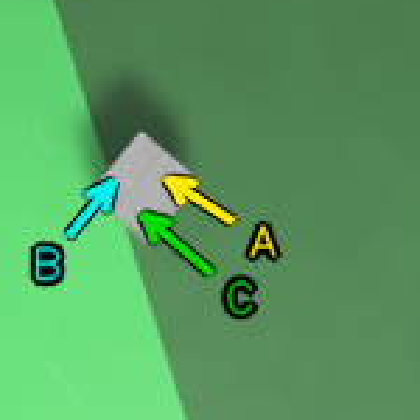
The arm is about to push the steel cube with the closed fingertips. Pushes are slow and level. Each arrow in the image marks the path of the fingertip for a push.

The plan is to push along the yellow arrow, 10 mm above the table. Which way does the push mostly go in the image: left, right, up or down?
left

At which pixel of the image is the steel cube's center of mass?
[144, 190]

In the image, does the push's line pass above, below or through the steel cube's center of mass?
Above it

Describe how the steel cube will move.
It slides, and turns counterclockwise by about 30° (seen from above).
